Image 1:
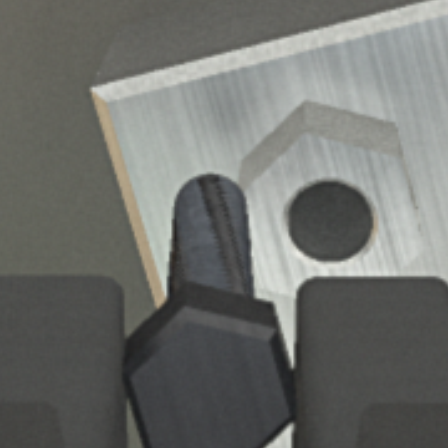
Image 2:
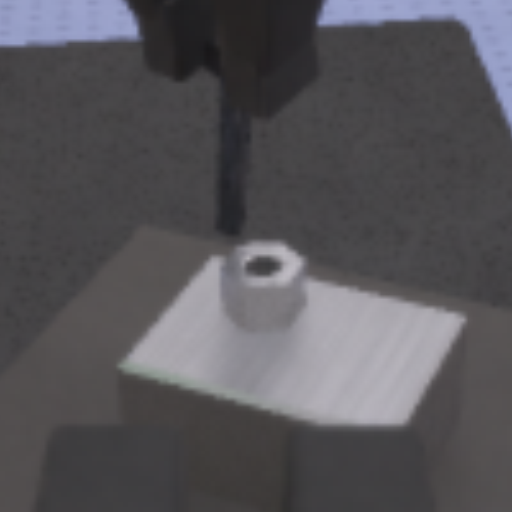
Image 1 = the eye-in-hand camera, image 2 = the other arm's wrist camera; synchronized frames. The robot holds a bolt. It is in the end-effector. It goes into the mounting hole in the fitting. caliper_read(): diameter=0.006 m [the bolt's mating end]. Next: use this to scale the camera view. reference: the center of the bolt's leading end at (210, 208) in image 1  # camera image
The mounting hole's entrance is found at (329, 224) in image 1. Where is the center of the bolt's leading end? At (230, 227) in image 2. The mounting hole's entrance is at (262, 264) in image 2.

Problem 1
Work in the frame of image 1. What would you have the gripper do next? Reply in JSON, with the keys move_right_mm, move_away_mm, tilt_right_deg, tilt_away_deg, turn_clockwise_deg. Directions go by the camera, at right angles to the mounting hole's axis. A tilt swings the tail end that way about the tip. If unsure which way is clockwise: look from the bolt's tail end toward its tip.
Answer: {"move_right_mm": 9.5, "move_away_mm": 1.6, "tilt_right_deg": -3, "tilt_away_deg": 3, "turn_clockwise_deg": 0}
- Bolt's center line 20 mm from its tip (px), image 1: (210, 292)
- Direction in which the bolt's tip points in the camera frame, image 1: [0.01, -0.21, 0.98]
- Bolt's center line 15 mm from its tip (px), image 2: (233, 157)
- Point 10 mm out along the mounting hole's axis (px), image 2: (260, 217)
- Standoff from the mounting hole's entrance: 3 mm
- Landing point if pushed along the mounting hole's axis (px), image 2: (231, 241)
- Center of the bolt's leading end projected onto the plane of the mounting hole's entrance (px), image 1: (212, 195)
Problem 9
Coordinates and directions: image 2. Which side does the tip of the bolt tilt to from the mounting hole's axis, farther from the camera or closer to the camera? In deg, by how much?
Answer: 0°
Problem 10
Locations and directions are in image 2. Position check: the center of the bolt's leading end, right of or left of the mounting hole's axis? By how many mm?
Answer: 6 mm left
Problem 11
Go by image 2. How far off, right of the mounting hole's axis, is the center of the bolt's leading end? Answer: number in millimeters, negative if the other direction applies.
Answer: -6
